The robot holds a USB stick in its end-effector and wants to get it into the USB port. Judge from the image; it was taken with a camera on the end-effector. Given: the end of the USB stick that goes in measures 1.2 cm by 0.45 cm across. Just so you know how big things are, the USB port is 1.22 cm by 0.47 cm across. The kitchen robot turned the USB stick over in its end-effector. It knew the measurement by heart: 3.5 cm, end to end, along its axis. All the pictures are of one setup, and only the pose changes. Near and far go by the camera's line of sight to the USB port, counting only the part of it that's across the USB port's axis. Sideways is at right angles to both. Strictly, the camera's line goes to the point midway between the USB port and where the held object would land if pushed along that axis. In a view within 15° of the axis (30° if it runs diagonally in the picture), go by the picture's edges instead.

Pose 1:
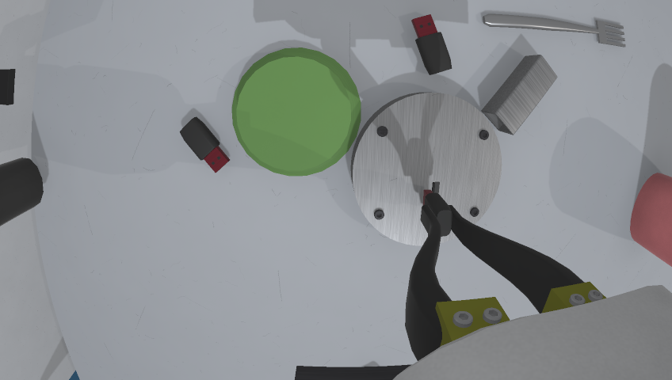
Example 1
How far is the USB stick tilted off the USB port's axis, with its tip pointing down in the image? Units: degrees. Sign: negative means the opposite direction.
0
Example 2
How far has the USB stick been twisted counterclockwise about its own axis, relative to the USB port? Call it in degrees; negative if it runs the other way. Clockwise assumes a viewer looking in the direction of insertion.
2
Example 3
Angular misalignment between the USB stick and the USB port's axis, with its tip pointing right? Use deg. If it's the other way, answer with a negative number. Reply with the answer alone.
2
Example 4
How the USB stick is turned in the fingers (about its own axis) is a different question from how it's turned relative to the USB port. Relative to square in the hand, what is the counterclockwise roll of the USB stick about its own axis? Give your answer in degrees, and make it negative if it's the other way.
2

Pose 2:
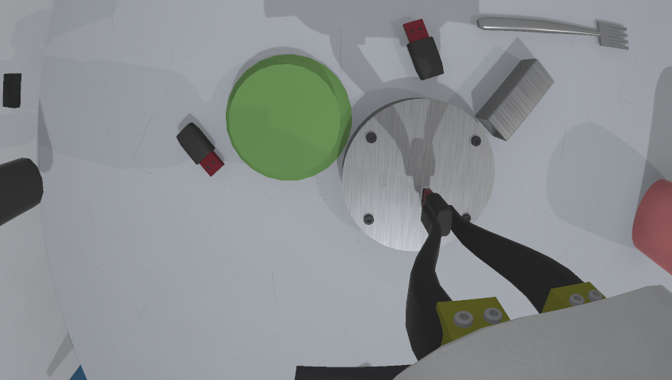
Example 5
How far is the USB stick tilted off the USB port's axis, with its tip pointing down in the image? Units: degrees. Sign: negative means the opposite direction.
0
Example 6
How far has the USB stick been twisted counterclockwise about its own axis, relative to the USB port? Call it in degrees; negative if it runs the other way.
0
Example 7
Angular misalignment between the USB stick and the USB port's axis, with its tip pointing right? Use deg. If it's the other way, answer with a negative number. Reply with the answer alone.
0
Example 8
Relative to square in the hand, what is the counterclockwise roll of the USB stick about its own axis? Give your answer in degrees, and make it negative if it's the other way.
0

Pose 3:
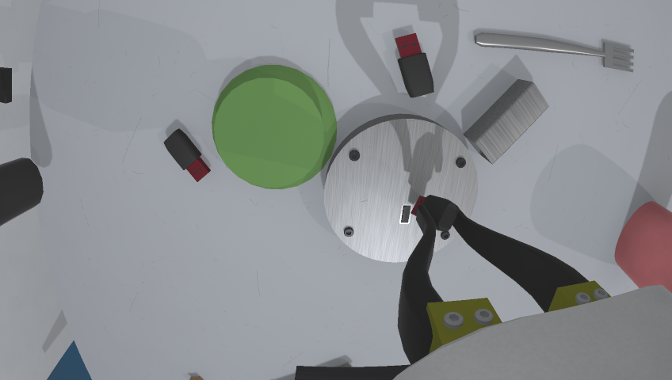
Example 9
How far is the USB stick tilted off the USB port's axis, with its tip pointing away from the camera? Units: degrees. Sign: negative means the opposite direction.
10
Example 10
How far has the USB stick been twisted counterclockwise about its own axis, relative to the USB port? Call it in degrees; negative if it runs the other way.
-28
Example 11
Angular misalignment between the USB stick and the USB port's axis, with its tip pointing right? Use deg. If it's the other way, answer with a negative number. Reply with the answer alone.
-19
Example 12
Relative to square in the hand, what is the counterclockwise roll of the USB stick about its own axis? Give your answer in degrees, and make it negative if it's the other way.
-29

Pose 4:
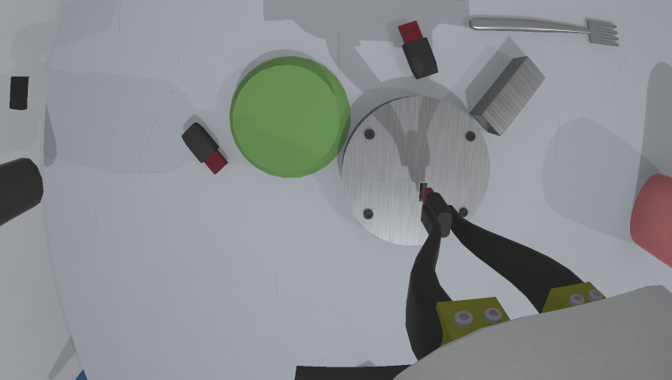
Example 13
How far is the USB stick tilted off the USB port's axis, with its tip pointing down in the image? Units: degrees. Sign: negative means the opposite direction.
-6
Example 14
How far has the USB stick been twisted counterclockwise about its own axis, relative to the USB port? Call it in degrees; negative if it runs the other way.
-1
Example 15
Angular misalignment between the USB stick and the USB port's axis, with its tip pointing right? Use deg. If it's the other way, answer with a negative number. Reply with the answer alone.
0
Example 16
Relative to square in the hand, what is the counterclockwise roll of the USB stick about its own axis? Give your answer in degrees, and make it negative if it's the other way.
0

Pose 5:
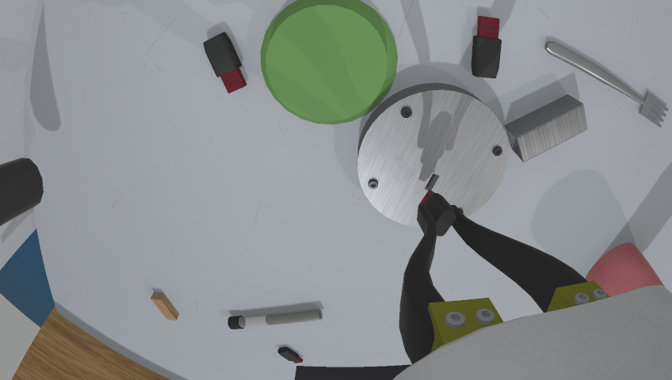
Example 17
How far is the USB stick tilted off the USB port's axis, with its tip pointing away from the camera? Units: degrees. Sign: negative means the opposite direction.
13
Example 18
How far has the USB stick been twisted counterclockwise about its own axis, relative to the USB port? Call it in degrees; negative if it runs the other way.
-10
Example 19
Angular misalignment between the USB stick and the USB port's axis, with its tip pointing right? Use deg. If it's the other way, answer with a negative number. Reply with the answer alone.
-9
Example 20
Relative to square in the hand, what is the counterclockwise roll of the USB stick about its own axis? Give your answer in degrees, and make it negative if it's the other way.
-29

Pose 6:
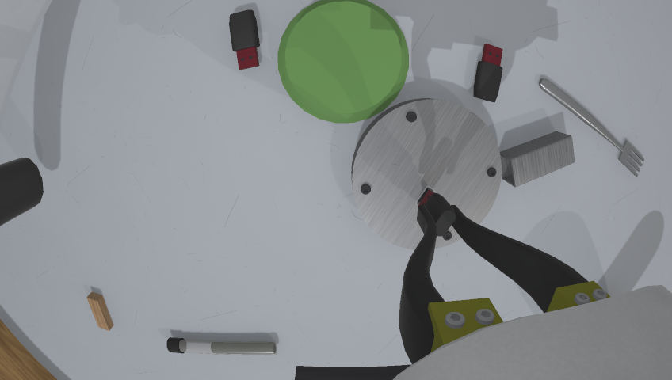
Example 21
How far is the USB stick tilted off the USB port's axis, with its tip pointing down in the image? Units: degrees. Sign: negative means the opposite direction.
0
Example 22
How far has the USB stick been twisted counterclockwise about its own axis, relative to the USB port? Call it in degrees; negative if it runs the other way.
0
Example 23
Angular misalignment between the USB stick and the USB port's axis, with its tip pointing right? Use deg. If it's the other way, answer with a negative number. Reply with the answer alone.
0
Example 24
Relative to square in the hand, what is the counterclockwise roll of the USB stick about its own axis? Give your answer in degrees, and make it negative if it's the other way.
-30

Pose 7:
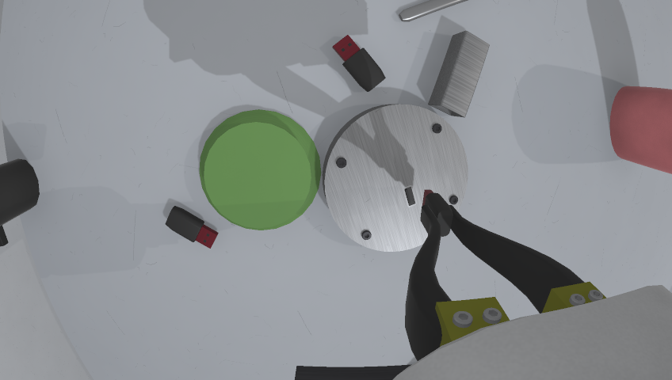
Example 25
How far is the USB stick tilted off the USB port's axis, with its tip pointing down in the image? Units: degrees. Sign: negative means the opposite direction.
-3
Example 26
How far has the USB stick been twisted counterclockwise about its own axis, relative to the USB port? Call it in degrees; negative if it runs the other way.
-22
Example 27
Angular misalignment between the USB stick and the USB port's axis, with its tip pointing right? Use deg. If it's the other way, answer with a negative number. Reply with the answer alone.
8
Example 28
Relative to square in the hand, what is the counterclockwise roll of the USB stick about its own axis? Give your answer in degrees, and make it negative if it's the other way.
-3

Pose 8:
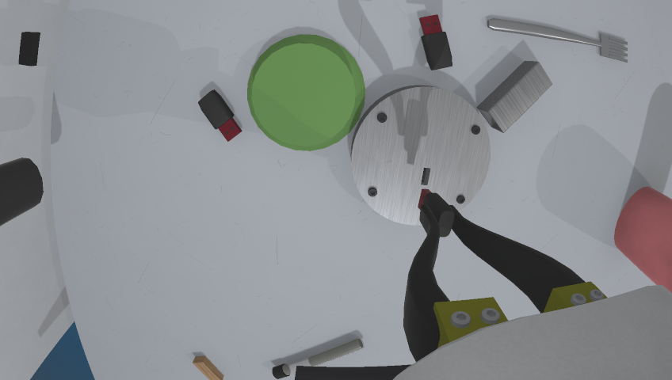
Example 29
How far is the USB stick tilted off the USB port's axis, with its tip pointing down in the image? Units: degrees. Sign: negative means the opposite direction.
2
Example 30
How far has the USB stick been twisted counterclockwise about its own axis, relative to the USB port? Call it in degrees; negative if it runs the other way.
-3
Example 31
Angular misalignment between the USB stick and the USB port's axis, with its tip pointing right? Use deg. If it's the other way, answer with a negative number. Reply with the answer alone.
-5
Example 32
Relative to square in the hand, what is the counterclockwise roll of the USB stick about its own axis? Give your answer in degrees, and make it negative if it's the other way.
-7
